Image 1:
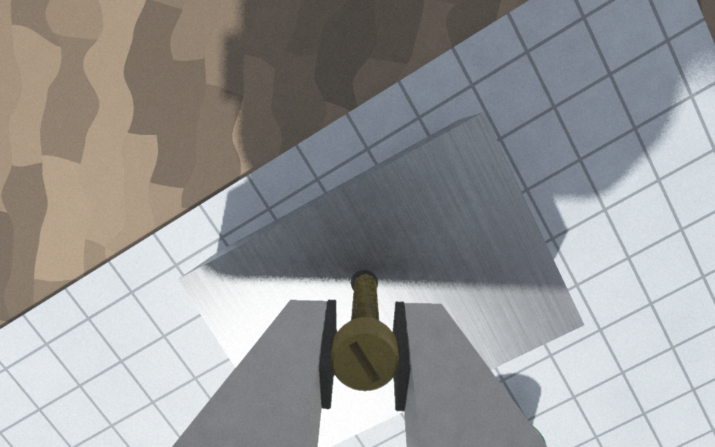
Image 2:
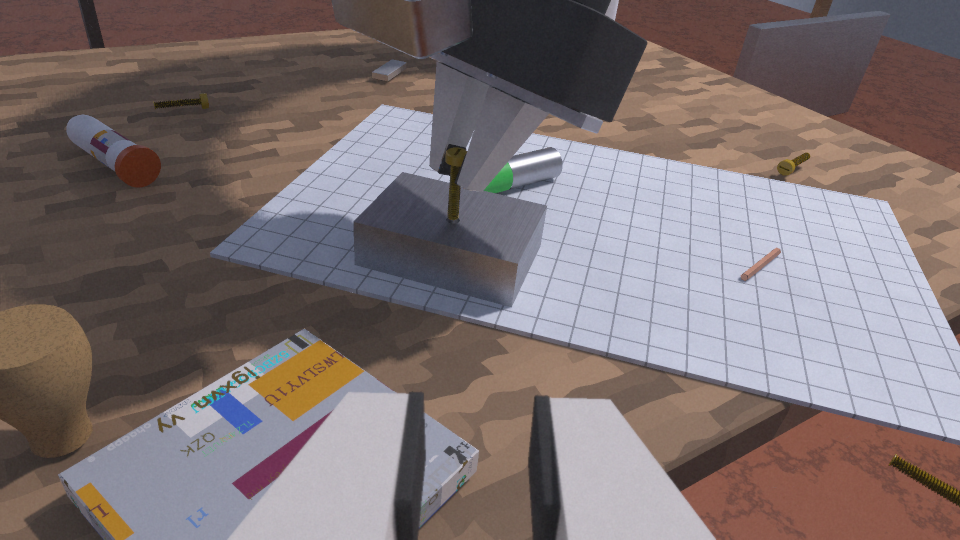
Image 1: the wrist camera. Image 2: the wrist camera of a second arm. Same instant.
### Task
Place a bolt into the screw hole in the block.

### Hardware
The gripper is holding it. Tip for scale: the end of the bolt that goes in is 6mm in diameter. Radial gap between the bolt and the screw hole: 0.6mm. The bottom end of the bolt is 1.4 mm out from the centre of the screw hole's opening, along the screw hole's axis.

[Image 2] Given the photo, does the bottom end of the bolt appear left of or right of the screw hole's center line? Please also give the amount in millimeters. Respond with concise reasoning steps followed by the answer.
Tip at (452, 217), screw hole at (452, 220)
Gap along the axis ≈ 1.4 mm
Pushed straight in, it lands at (452, 219)
Its miss has a component of 0.3 px left
Scale that way ≈ 1.91 px/mm
Offset = 0.3 / 1.91 = 0.2 mm
Answer: Left, 0.2 mm
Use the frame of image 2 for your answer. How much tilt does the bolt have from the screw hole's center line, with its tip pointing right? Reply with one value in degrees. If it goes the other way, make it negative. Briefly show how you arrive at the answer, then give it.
Tip at (452, 217)
30 mm back along its center line: (456, 165)
If it were straight, that would be at (456, 165)
The difference has a component of 0.0 px left
At about 2.02 px/mm, that's 0.0 / 2.02 = 0.0 mm
Its tail end leans asin(0.0 / 30) = 0° that way
Answer: 0
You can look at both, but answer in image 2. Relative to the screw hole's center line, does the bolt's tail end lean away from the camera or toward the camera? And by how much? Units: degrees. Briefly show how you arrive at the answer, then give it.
If it were straight, the bolt would be seen about 59° from end-on
It's seen about 59° from end-on
Its tail end leans 59 - 59 = 0°
Answer: 0 degrees
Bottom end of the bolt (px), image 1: (365, 285)
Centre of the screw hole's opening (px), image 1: (364, 283)
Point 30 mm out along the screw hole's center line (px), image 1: (363, 337)
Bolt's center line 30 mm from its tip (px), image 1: (364, 340)
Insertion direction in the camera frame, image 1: [0.01, -0.19, 0.98]
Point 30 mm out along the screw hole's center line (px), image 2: (456, 168)
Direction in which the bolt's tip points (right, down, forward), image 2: [-0.08, 0.81, 0.58]
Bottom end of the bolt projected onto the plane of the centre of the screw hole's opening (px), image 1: (365, 283)
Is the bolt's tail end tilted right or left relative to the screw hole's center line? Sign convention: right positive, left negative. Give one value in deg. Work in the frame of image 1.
0
